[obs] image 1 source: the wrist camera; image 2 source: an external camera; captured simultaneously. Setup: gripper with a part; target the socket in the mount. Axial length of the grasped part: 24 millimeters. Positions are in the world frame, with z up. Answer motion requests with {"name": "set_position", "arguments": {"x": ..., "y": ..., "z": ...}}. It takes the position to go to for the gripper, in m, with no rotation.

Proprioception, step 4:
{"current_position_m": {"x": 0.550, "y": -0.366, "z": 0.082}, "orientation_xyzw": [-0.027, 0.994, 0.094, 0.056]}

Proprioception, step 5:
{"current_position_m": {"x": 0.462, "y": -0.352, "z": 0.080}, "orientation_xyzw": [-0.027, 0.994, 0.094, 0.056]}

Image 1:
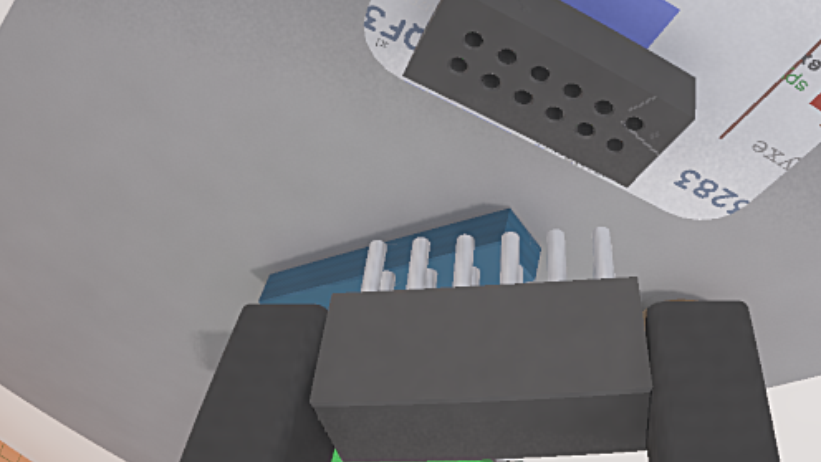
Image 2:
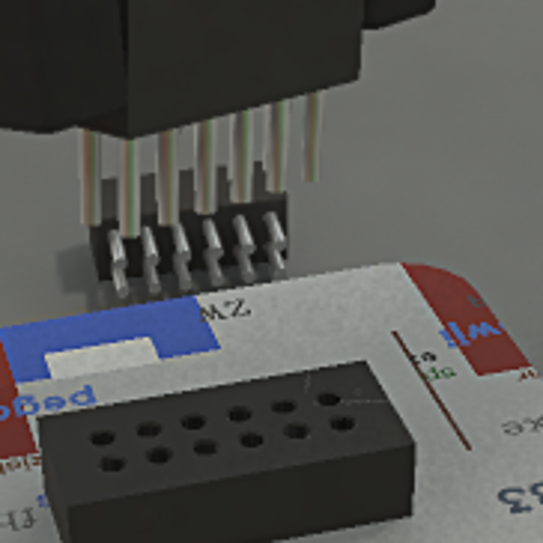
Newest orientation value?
[-0.027, 0.994, 0.094, 0.056]
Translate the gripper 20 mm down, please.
{"name": "set_position", "arguments": {"x": 0.462, "y": -0.352, "z": 0.060}}
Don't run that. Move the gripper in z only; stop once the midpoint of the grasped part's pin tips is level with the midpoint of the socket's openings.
{"name": "set_position", "arguments": {"x": 0.462, "y": -0.352, "z": 0.052}}
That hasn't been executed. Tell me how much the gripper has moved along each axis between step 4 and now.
{"x": -0.088, "y": 0.014, "z": -0.002}
